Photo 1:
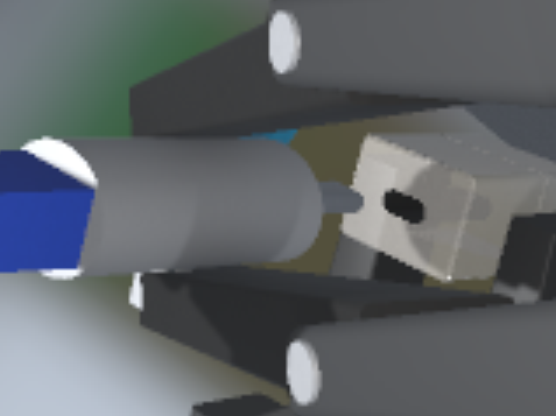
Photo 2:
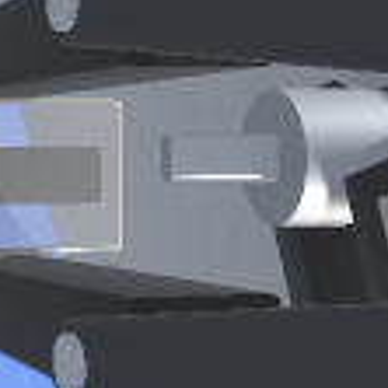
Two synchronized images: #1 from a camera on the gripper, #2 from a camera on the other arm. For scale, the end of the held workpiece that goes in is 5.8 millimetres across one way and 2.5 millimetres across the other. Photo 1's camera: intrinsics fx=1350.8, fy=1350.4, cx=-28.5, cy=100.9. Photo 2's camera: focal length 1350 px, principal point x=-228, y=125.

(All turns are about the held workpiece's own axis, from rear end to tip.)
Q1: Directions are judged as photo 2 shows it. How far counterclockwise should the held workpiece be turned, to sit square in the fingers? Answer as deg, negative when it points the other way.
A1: -23
